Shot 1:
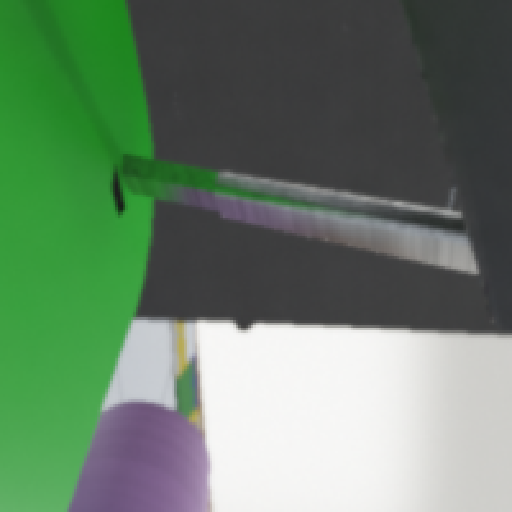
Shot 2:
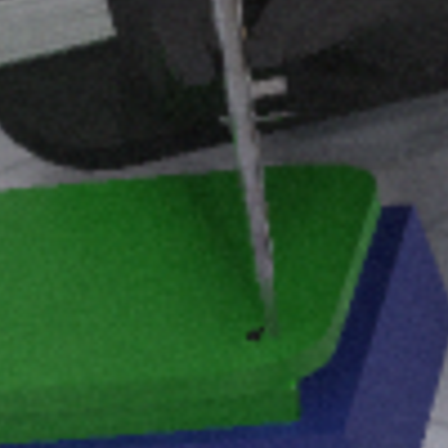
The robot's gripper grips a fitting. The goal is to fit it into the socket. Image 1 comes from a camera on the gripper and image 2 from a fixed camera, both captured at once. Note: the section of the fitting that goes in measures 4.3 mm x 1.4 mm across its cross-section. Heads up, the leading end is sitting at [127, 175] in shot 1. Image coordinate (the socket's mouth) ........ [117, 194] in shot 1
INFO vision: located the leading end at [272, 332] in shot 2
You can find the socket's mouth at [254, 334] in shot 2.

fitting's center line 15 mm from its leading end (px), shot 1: [311, 212]
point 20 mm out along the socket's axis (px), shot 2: [231, 173]
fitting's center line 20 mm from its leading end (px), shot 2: [249, 171]
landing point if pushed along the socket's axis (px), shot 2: [272, 333]
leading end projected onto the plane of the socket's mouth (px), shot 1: [125, 175]
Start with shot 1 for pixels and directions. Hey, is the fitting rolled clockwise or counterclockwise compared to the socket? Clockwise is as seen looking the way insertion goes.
counterclockwise
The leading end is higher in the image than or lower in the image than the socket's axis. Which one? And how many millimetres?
1.5 mm higher
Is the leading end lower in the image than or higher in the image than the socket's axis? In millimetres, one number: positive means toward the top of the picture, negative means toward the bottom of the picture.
1.5
